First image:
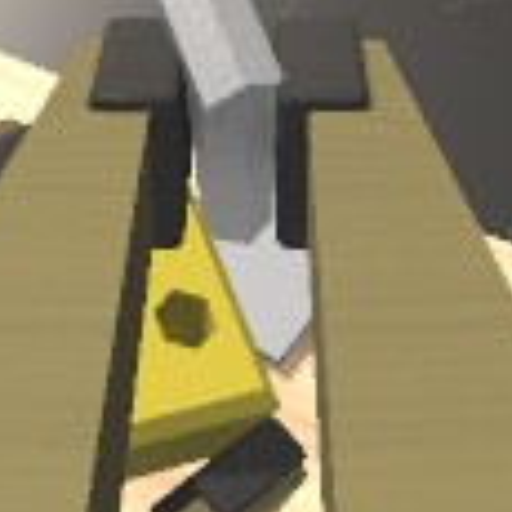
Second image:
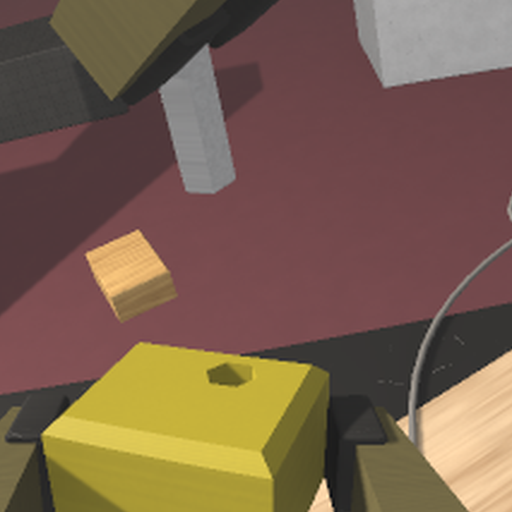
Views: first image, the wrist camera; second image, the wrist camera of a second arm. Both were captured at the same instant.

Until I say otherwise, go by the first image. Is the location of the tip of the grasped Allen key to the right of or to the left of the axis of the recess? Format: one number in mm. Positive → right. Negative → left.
-4
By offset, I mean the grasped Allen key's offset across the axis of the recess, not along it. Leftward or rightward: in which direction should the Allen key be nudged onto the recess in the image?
Rightward
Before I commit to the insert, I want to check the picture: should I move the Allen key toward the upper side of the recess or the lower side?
Move it toward the upper side in the picture.
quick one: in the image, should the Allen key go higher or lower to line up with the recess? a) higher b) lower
a
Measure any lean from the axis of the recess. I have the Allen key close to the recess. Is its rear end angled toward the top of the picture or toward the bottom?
Bottom
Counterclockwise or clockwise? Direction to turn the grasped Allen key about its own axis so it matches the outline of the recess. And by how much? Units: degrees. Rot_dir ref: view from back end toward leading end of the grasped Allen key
counterclockwise, 1 degree
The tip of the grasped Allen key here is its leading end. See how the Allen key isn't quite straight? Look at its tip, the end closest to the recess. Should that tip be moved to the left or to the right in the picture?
Left
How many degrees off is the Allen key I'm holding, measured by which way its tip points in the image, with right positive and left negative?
20°
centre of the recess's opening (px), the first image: x=185, y=319
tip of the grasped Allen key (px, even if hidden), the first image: x=236, y=212
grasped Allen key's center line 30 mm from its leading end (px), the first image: x=229, y=72
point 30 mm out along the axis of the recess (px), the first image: x=284, y=197
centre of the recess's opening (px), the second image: x=231, y=374
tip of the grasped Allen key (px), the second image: x=209, y=180
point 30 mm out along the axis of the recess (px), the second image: x=222, y=161
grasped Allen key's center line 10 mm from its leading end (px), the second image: x=192, y=109
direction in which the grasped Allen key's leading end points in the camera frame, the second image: [0.18, 0.74, 0.65]
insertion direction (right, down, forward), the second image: [0.04, 0.93, 0.35]
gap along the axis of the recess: 29 mm
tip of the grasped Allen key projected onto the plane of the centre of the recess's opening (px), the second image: x=218, y=389
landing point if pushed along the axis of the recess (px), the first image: x=148, y=327
